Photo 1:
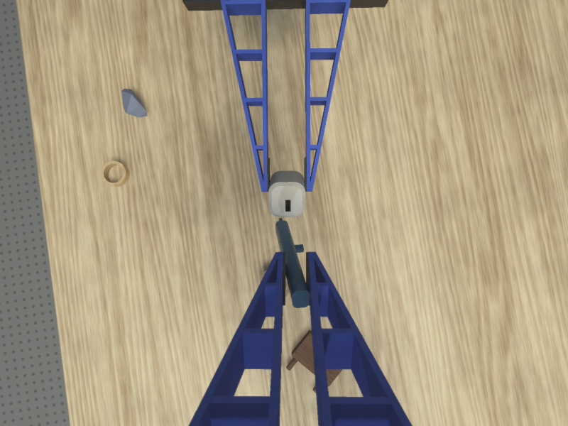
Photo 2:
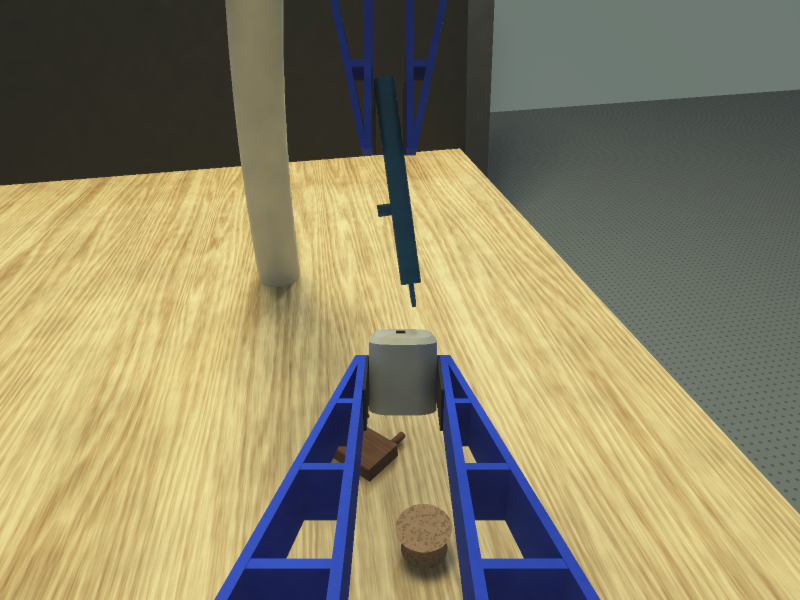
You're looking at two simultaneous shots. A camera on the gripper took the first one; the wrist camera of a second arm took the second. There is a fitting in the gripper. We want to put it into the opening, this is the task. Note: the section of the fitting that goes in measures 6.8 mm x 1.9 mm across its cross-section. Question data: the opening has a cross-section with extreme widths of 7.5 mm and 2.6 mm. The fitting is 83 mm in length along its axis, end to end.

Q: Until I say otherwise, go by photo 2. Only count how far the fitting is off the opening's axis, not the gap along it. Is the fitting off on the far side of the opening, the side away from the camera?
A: Yes

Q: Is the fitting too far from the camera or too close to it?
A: Too far from the camera, by 7 mm.

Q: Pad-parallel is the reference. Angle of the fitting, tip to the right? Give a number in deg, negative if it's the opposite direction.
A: 8

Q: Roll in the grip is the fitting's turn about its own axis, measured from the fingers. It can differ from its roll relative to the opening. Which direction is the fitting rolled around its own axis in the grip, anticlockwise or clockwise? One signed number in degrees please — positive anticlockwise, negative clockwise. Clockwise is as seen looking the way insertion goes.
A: 0

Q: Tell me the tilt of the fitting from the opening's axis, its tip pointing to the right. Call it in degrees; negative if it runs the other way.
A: 8

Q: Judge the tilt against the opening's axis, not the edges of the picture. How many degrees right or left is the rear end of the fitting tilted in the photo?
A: 8° left.

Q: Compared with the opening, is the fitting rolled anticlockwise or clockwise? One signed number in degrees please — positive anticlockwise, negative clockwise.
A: 0

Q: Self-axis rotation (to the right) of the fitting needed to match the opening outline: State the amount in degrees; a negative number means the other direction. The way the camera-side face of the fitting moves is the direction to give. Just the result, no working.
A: 0

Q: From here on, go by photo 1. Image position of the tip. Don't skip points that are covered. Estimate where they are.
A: (280, 221)

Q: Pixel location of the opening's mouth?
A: (287, 205)

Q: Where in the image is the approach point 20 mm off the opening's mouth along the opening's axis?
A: (287, 218)

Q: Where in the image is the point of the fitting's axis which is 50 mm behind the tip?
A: (290, 261)

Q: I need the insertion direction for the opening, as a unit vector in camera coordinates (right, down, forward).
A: [0.02, -0.38, 0.93]

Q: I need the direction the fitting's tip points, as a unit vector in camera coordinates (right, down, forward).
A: [-0.11, -0.38, 0.92]

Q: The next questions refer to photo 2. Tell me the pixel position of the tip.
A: (414, 306)

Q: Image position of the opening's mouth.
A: (400, 331)

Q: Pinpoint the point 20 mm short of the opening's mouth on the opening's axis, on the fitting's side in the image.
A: (400, 276)

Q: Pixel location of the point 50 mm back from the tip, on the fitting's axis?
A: (396, 172)

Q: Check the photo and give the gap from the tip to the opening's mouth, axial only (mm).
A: 8 mm

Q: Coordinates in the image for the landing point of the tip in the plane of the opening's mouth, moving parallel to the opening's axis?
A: (413, 329)

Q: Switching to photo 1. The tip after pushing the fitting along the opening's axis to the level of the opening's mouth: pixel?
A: (280, 216)

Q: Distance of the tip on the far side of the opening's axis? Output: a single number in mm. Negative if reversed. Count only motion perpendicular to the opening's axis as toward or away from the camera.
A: 8

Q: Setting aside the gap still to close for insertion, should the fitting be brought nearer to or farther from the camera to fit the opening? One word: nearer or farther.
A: nearer
